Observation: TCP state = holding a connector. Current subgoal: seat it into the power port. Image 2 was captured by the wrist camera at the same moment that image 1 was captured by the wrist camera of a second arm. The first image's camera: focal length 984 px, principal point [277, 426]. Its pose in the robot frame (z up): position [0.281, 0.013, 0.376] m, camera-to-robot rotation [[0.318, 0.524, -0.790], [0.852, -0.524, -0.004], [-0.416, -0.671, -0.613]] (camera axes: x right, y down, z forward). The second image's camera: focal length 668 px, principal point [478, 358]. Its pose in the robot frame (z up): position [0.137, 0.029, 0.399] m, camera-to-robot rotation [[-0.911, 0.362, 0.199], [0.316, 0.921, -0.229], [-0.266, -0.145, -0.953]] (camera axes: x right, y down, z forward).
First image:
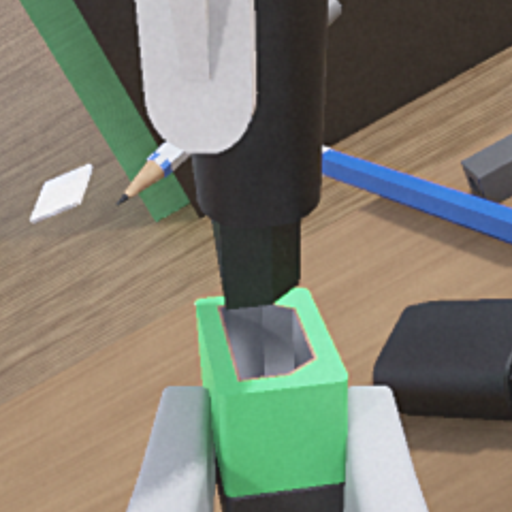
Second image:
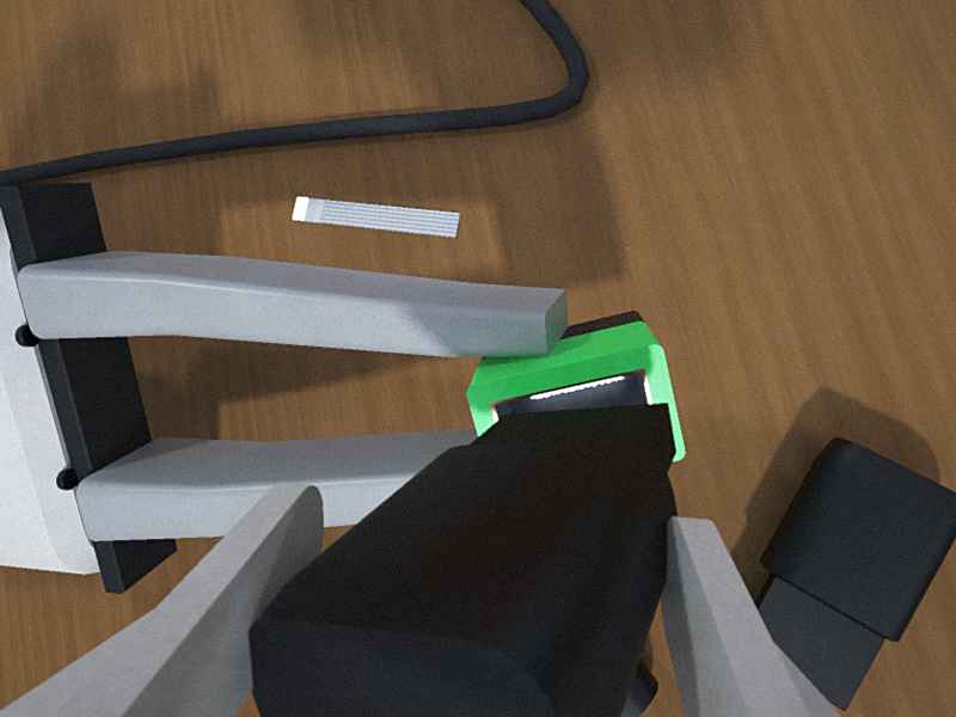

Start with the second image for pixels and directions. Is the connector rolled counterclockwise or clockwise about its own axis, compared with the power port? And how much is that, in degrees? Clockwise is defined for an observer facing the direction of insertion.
Clockwise, 2°
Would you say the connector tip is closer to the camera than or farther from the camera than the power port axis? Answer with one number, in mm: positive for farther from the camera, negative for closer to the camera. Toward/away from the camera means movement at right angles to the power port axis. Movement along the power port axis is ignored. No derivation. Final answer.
-1.3
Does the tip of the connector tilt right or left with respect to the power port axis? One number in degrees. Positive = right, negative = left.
19
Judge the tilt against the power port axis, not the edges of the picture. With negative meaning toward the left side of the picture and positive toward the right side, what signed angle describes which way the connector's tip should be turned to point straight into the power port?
-19°
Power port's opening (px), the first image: [266, 336]
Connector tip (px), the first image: [254, 251]
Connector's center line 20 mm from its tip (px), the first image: [250, 143]
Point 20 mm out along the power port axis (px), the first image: [261, 218]
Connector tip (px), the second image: [589, 446]
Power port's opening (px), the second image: [574, 423]
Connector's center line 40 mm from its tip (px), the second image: [461, 620]
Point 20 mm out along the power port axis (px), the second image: [578, 473]
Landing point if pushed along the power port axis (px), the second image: [585, 414]
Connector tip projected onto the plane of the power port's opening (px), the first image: [257, 331]
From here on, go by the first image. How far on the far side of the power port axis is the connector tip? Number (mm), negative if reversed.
1.8
